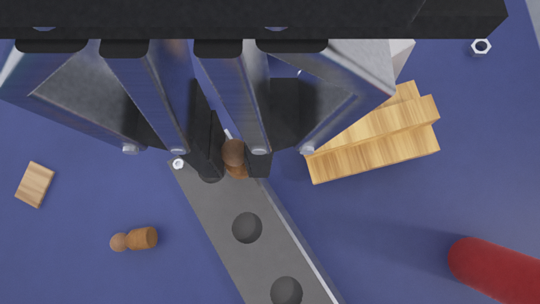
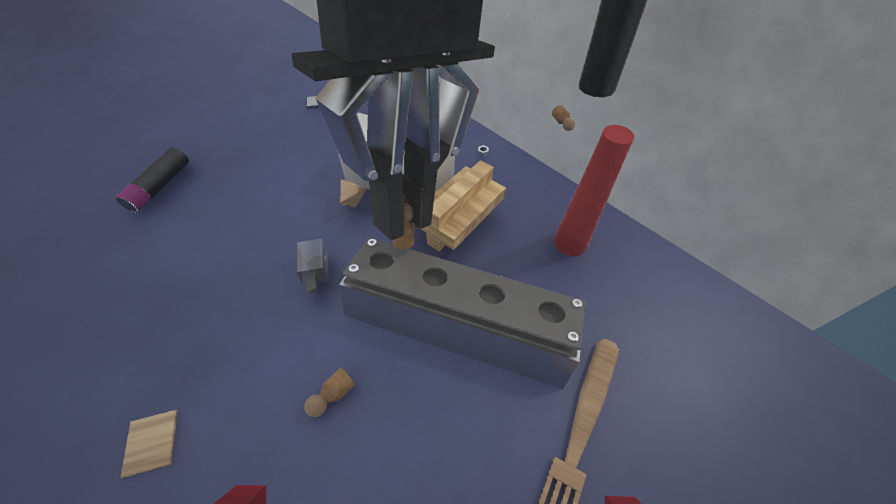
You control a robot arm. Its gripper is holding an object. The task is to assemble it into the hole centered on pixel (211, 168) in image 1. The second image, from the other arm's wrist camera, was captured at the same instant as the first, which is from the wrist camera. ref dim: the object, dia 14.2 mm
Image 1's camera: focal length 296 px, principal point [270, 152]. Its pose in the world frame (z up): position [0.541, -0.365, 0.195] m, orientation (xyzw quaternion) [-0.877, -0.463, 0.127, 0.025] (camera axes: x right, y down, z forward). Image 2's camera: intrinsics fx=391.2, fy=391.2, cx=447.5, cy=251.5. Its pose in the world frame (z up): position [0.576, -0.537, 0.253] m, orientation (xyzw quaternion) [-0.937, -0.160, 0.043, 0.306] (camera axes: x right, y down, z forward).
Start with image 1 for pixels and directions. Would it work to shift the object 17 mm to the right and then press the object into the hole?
Not yet. That move goes the wrong way. Swing the object's tail end 2° to the left and 3° toward the bottom of the picture, pivoting on its leading end. Shift the object 17 mm to the left. Then push it straight in.
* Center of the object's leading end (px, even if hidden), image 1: [240, 166]
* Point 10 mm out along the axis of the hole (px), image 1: [207, 165]
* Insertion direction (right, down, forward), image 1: [0.05, 0.26, 0.96]
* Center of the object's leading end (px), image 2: [403, 242]
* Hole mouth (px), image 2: [381, 260]
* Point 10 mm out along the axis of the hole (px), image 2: [380, 249]
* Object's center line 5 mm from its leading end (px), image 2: [403, 237]
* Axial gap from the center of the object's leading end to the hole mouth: 7 mm
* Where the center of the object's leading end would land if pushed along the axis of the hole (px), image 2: [403, 250]
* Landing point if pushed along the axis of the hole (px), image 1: [242, 169]
